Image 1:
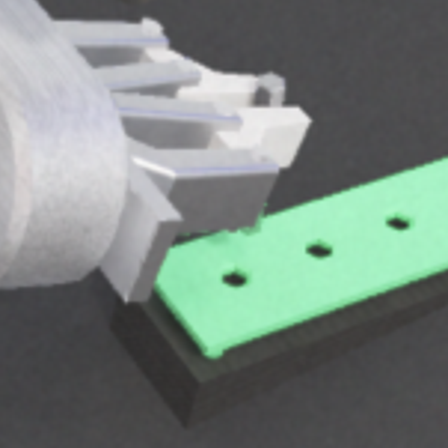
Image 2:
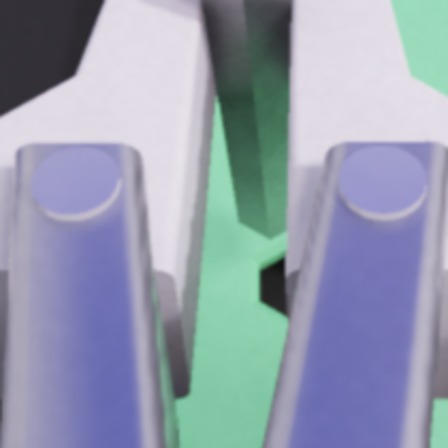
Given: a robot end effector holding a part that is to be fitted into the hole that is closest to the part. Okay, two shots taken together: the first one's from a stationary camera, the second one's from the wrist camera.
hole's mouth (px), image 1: (235, 275)
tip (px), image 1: (247, 227)
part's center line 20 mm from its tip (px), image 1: (258, 161)
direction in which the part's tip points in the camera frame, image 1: [-0.16, 0.76, 0.63]
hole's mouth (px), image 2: (290, 280)
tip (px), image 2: (271, 206)
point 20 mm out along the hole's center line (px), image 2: (284, 201)
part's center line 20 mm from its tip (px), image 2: (260, 107)
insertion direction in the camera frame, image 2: [0.01, 0.51, 0.86]
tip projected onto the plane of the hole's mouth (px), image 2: (276, 256)
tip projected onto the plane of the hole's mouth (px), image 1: (240, 268)
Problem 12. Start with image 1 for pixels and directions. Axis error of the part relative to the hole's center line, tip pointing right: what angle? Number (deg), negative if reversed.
0
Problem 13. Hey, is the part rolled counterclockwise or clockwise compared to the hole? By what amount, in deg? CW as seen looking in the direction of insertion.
0°
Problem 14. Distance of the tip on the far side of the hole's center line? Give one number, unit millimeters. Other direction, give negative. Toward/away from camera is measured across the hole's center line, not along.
2.6
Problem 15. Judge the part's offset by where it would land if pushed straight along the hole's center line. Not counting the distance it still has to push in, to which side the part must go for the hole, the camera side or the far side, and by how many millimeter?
To the camera side, 2.6 mm.
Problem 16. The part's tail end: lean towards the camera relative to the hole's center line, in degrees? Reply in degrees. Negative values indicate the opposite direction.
0
